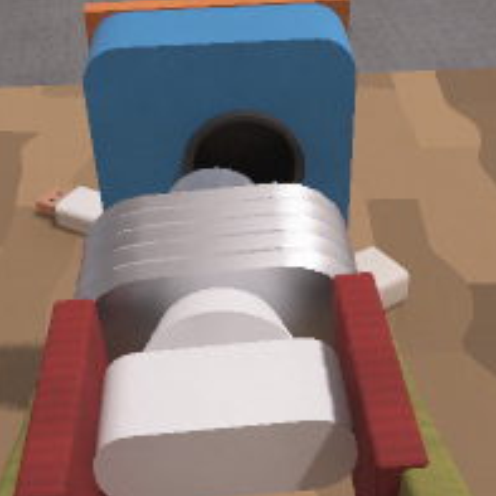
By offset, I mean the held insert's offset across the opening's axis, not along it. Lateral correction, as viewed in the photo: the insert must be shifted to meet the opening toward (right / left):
Right

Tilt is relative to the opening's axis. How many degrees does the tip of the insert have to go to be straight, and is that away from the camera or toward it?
3.9°, toward the camera

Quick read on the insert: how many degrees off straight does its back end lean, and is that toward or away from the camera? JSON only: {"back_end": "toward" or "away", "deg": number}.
{"back_end": "toward", "deg": 3.9}

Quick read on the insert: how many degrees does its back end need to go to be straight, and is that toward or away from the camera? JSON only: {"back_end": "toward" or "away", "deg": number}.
{"back_end": "away", "deg": 3.9}

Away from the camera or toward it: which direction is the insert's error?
Toward the camera.

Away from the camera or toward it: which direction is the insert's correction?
Away from the camera.

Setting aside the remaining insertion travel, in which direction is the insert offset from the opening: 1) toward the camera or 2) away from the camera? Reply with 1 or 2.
1
